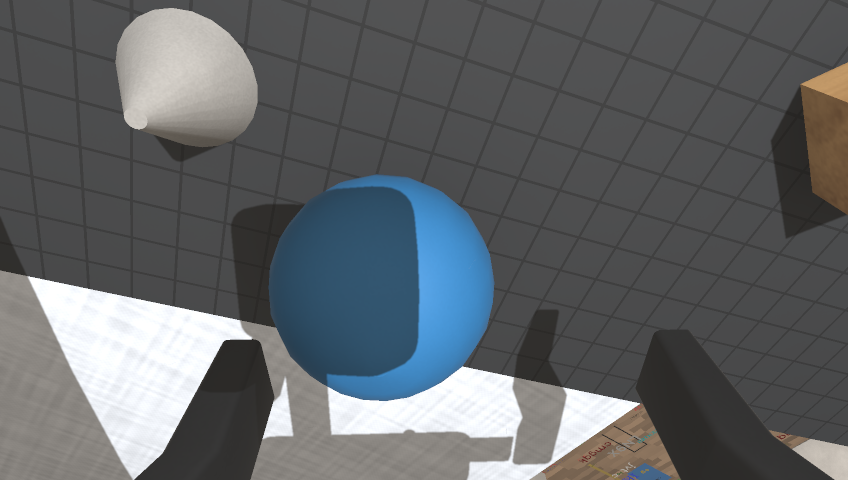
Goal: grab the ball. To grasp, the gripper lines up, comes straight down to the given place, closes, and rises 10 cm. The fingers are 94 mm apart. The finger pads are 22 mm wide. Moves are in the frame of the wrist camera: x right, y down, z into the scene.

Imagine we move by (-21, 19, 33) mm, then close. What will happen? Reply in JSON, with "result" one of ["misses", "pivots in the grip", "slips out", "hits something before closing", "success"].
{"result": "slips out"}

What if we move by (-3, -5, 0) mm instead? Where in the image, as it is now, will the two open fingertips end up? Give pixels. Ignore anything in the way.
(257, 351) and (633, 342)

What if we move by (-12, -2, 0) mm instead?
(218, 362) and (594, 353)

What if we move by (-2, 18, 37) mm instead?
(297, 395) and (585, 388)

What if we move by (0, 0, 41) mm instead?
(307, 338) and (588, 331)
